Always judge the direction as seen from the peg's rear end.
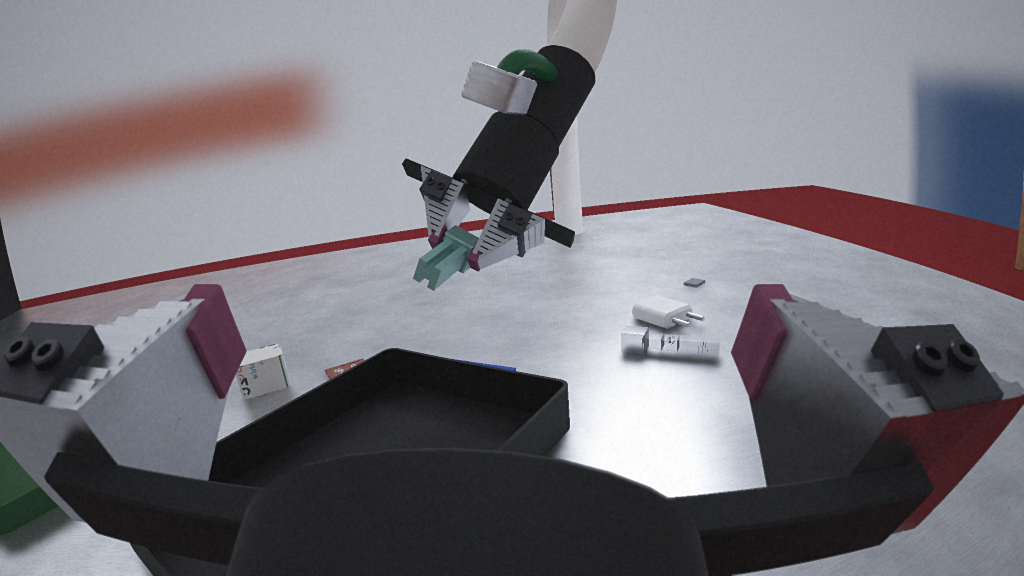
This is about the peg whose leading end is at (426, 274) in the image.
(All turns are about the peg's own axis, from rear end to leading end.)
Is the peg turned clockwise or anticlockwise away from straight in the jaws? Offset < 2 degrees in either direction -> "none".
anticlockwise
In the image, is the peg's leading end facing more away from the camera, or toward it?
toward
